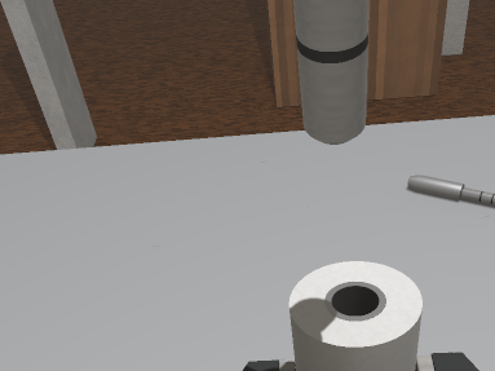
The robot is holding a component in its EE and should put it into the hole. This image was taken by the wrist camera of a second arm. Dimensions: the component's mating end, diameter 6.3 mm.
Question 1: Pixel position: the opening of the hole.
[355, 300]
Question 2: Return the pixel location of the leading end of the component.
[334, 130]
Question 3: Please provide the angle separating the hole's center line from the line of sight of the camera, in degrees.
51 degrees
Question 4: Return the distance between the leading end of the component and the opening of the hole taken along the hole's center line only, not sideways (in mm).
25.3 mm
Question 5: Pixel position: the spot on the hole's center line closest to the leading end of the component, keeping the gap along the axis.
[356, 115]
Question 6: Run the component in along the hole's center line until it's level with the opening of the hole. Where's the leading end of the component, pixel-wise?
[339, 317]
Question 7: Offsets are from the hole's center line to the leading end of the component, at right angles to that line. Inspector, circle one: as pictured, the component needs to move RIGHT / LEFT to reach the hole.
Right
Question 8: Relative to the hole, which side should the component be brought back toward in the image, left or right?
Right
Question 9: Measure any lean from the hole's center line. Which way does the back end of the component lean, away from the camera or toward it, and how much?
Toward the camera, 13 degrees.
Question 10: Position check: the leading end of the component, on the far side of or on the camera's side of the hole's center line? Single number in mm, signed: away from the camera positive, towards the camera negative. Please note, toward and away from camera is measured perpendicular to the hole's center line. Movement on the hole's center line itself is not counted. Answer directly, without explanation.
-3.4
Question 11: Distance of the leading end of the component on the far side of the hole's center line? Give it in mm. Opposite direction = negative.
-3.4
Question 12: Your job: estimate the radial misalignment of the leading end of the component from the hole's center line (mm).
4.1 mm
